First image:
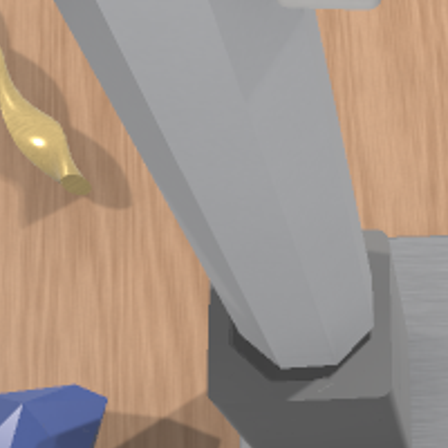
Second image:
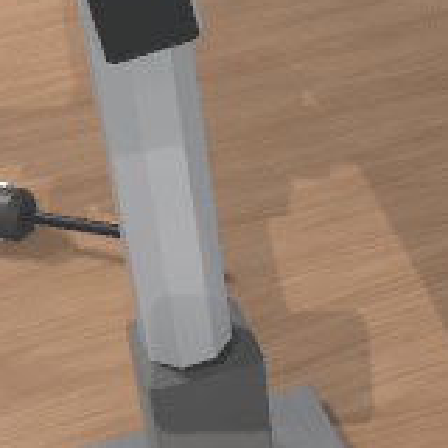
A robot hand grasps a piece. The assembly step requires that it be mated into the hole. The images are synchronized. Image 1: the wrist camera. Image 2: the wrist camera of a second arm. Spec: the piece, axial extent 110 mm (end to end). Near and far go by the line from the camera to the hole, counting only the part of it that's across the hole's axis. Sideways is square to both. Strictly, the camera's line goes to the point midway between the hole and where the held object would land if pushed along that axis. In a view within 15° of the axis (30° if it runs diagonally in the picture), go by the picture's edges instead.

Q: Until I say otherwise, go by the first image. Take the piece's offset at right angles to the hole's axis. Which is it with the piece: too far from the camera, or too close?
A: Too far from the camera, 0.9 mm.

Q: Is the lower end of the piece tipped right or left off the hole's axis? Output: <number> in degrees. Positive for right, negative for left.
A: -1.1
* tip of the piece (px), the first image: (306, 304)
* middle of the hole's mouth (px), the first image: (300, 314)
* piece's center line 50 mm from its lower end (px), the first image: (244, 138)
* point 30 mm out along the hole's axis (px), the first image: (263, 232)
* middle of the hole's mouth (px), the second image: (193, 340)
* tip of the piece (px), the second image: (186, 338)
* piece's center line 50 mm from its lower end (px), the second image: (157, 165)
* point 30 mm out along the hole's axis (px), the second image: (179, 241)
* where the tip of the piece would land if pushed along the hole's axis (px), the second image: (186, 339)
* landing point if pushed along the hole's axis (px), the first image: (307, 305)

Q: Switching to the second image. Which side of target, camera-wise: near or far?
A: Far.
